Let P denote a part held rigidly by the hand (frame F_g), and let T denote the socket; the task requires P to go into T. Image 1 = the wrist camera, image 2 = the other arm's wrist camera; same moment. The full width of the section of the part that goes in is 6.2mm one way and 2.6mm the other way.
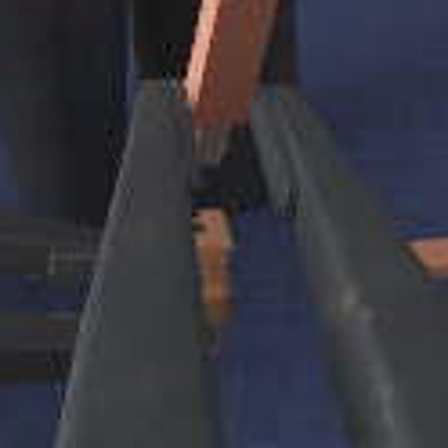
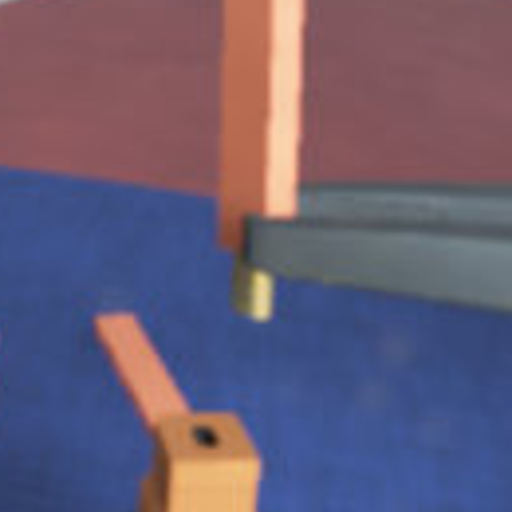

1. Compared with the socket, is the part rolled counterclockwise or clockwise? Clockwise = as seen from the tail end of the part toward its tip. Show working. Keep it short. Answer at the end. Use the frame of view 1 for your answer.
Across its tip, its midline runs from (185, 163) to (220, 158)
Matched to the socket, that would run from (183, 159) to (223, 162)
So it's rolled about 20° counterclockwise
Answer: Counterclockwise

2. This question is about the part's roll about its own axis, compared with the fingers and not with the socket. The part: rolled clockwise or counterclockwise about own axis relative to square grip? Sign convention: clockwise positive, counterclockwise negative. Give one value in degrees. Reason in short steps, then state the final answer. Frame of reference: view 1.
Across its tip, its midline runs from (185, 163) to (220, 158)
Square in the fingers, that would run from (182, 158) to (223, 163)
So it's rolled about 24° counterclockwise
Answer: -24

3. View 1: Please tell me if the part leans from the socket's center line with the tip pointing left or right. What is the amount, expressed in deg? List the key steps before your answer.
Tip at (203, 160)
20 mm back along its center line: (232, 39)
If it were straight, that would be at (222, 38)
The difference has a component of 9.5 px right
At about 7.25 px/mm, that's 9.5 / 7.25 = 1.3 mm
Its tail end leans asin(1.3 / 20) = 4° that way, so its tip points left
Answer: Left, 4°

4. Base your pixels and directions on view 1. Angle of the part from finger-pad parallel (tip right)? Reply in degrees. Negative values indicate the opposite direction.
-6

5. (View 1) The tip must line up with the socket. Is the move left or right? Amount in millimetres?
Left, 0.9 mm

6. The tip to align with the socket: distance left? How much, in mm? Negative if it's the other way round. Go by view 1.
0.9

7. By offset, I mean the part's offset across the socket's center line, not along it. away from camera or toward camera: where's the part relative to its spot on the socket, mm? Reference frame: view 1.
toward camera, 4.0 mm

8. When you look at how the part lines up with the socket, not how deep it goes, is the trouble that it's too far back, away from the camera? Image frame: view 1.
No
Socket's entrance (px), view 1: (185, 227)
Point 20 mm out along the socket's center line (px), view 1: (203, 121)
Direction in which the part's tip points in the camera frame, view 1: [-0.13, 0.87, 0.48]
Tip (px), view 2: (249, 312)
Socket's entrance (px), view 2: (205, 436)
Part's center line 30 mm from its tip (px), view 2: (260, 49)
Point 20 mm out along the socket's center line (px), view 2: (216, 274)
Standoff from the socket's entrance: 15.7 mm
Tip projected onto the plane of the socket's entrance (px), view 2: (238, 436)
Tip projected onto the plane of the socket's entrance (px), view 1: (189, 243)

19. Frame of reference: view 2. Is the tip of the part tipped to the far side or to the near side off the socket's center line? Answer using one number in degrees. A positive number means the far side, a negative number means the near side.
-4

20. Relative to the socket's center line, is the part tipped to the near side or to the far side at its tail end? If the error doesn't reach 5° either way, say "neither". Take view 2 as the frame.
neither

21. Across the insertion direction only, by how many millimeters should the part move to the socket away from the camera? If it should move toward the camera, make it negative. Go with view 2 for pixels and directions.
-0.9 mm

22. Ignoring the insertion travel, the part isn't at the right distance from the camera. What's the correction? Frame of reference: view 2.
Bring it closer to the camera.

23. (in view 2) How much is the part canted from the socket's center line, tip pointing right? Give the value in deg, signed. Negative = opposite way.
1
